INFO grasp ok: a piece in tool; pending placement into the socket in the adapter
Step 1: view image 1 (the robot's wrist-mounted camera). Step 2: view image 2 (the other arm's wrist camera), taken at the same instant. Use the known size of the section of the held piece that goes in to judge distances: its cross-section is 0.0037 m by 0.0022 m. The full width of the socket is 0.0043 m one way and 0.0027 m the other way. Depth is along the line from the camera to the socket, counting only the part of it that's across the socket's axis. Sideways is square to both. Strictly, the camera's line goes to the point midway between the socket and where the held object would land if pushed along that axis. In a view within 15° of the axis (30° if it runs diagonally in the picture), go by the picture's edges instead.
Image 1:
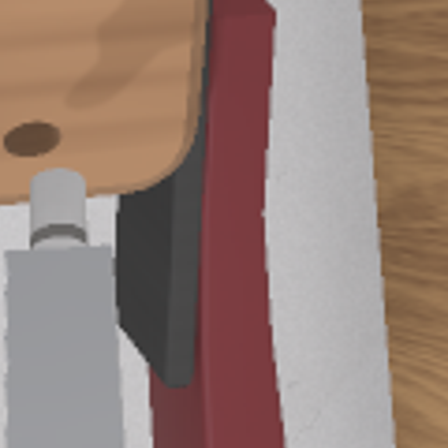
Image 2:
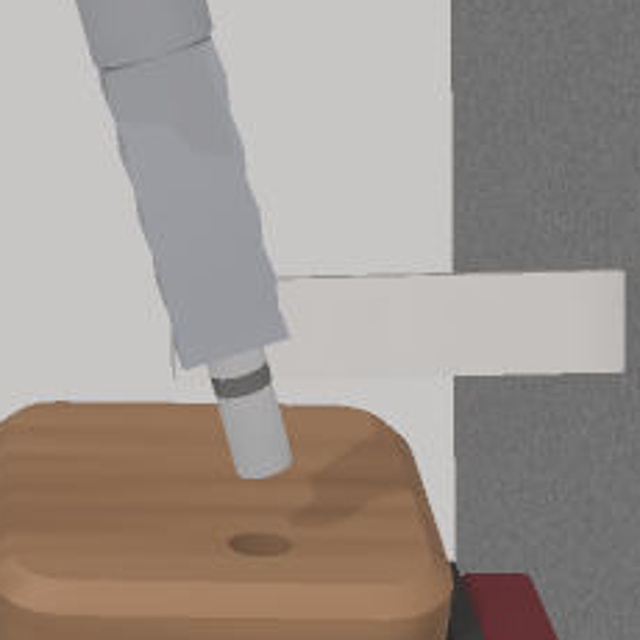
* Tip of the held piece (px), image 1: (57, 181)
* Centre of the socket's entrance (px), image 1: (32, 139)
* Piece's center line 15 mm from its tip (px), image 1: (61, 307)
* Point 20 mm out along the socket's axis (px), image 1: (124, 273)
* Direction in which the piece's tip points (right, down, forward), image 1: [0.07, -0.52, 0.85]
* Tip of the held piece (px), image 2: (264, 466)
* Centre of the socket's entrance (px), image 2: (260, 544)
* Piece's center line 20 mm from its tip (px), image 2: (198, 218)
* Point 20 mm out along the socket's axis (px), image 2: (282, 281)
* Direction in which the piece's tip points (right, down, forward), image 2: [0.28, 0.81, 0.51]
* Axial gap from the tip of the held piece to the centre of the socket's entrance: 6.3 mm
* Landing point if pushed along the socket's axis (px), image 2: (257, 545)
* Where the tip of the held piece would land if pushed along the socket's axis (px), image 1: (30, 141)
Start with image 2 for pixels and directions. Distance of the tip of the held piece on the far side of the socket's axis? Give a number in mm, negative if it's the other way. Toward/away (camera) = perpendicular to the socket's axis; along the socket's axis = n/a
-0.2
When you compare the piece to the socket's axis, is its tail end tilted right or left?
Left
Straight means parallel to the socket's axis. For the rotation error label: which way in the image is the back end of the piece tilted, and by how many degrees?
Left, 15.0°
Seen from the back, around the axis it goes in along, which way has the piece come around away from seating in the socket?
Counterclockwise
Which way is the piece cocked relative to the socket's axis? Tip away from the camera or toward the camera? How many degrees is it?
Away, 8.4°
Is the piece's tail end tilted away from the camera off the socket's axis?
No
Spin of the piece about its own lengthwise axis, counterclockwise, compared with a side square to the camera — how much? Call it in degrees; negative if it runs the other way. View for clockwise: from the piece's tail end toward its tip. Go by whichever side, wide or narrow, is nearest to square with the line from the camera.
4.8
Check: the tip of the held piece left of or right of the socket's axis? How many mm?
Left, 0.1 mm
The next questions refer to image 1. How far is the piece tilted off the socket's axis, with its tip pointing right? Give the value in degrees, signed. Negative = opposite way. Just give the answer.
16.6
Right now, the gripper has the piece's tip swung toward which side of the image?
Right
